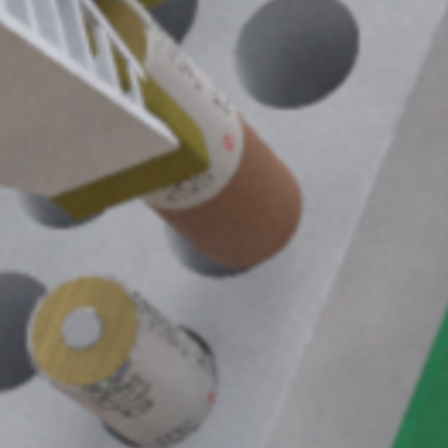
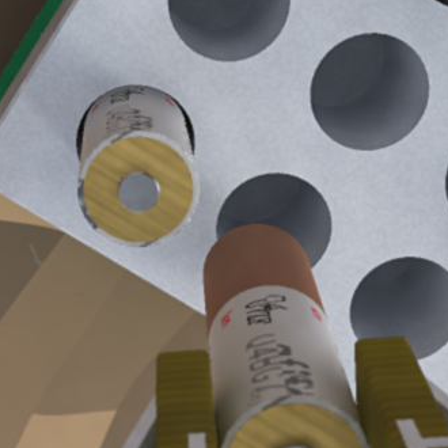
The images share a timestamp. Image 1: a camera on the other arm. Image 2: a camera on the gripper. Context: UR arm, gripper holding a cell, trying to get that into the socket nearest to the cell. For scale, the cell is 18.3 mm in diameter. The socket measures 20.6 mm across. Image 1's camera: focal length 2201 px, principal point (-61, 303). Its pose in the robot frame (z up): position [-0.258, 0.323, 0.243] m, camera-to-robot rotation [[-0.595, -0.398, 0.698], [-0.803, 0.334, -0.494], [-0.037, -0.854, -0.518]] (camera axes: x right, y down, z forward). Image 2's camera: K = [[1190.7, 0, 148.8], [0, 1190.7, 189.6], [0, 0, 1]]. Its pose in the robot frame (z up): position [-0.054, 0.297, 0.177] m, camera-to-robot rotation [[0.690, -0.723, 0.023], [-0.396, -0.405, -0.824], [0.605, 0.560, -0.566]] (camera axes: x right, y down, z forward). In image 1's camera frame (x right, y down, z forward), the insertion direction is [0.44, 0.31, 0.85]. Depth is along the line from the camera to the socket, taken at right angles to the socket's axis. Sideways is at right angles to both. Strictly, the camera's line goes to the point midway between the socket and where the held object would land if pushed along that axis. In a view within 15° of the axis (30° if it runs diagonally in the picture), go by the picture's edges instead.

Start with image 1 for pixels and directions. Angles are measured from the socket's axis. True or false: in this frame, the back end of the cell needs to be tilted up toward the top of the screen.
True
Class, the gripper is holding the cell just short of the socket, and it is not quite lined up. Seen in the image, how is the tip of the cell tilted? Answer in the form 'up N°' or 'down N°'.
up 2°
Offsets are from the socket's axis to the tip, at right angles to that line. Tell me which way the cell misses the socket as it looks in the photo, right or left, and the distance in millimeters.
Right, 5.7 millimeters
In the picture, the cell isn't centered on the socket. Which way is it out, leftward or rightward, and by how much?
Rightward, 5.7 mm
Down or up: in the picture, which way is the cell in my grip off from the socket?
down
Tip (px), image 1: (244, 211)
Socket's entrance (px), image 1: (226, 215)
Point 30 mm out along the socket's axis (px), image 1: (158, 145)
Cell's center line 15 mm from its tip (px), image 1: (213, 179)
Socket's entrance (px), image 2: (274, 228)
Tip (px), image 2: (256, 273)
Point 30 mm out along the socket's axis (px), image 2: (298, 290)
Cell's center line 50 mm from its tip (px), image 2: (283, 408)
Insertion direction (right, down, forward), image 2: [-0.03, -0.28, 0.96]
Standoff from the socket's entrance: 8.5 mm
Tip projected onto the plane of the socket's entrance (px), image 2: (250, 257)
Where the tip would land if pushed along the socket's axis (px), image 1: (262, 229)
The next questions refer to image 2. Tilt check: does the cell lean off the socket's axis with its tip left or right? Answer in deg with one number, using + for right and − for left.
2
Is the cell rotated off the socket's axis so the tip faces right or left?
Right
